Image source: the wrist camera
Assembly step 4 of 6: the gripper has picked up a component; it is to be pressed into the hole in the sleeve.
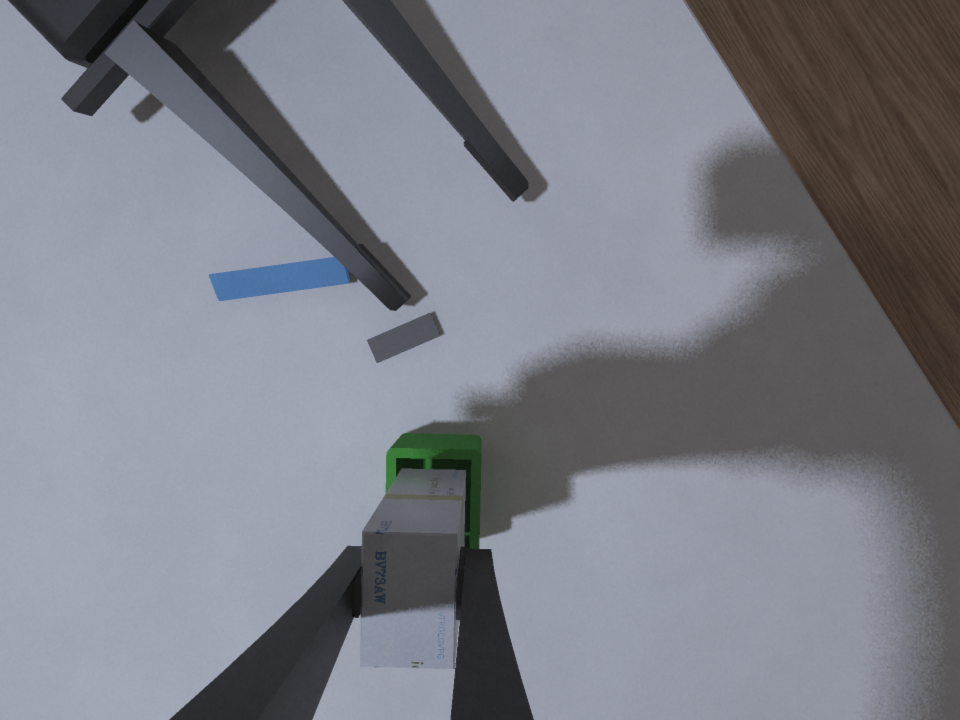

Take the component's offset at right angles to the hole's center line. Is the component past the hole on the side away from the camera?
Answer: Yes

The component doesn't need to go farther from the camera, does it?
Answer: No, it doesn't.

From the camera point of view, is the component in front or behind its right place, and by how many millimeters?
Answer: Behind, 1.5 mm
